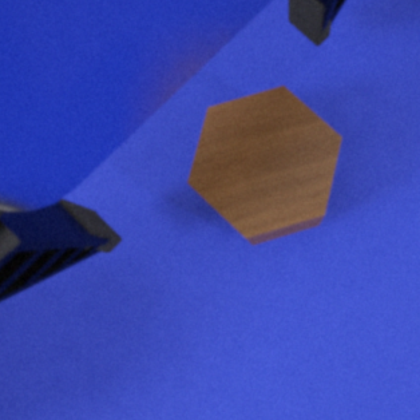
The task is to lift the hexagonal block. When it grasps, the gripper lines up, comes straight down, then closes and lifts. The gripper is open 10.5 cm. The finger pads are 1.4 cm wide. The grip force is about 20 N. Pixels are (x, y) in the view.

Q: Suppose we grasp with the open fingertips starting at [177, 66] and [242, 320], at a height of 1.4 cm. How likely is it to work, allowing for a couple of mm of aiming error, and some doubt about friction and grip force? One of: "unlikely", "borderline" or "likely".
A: borderline
